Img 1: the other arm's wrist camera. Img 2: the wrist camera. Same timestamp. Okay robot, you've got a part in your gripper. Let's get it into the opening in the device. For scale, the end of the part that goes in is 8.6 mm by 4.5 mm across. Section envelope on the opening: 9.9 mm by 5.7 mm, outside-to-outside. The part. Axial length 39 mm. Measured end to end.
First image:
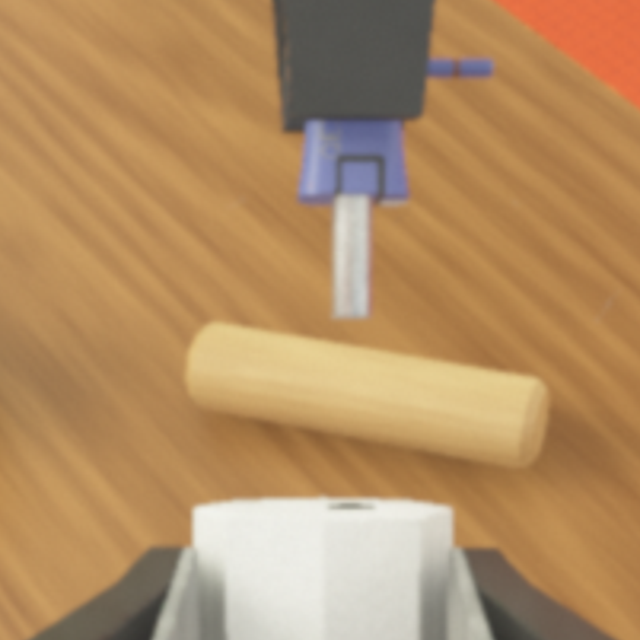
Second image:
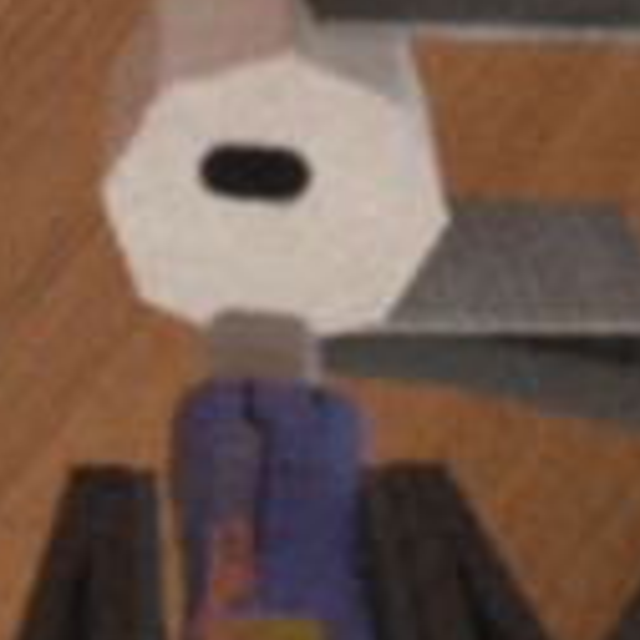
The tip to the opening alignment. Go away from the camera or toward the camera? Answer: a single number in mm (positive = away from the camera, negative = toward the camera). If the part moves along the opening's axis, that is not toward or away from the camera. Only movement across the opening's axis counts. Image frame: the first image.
0.0
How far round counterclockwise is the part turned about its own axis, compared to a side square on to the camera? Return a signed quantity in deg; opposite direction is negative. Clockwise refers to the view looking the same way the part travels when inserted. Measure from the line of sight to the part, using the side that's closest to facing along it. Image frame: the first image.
1
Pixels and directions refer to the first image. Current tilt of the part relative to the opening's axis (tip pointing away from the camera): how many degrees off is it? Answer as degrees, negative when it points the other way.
0
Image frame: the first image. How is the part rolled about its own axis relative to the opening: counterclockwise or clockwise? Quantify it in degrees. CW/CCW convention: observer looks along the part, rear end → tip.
0 degrees
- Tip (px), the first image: (352, 317)
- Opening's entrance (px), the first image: (350, 506)
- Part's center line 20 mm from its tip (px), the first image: (353, 139)
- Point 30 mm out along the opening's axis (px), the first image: (352, 245)
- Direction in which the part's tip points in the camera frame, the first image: [0.00, 0.99, 0.15]
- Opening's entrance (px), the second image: (254, 173)
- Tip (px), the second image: (260, 334)
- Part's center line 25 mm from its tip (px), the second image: (270, 583)
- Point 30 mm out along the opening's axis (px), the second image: (262, 407)
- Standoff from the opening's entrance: 21.9 mm
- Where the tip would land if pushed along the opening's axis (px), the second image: (254, 172)
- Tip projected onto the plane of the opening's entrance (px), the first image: (351, 506)
